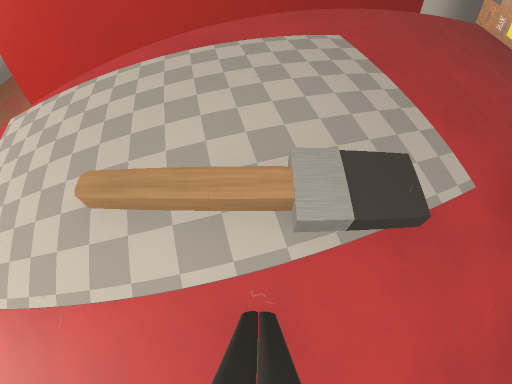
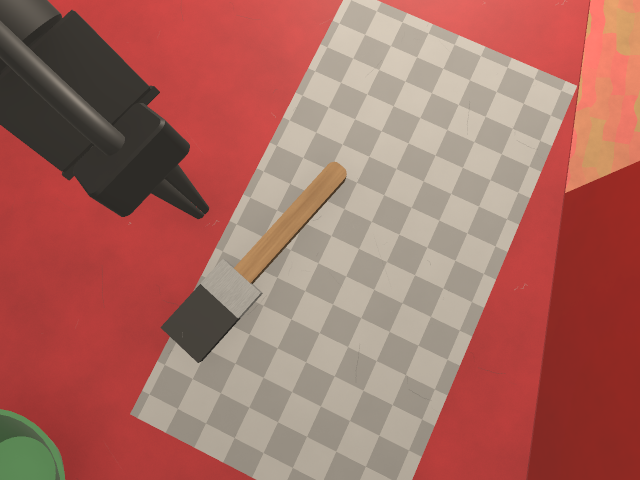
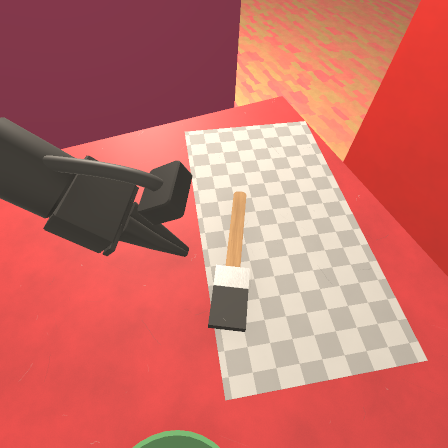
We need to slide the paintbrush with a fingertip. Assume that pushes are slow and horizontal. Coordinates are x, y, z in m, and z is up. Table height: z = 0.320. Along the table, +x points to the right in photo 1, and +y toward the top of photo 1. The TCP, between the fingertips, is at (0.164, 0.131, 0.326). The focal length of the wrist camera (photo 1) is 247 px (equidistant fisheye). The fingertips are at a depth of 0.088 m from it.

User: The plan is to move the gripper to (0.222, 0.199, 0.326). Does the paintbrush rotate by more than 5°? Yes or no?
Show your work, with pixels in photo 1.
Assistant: The push goes from (258, 315) to (366, 171).
In photo 1, it goes mostly up.
The center of mass is at (278, 188).
The push's line passes right of the center of mass.
Pushing up, right of the center of mass, turns it counterclockwise.
Answer: Yes

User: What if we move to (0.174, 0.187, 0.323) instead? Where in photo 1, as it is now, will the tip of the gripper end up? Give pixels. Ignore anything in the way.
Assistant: (279, 196)

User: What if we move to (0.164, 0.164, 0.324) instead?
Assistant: (258, 239)

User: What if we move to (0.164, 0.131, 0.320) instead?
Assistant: (258, 315)

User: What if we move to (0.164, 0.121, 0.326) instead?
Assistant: (258, 338)
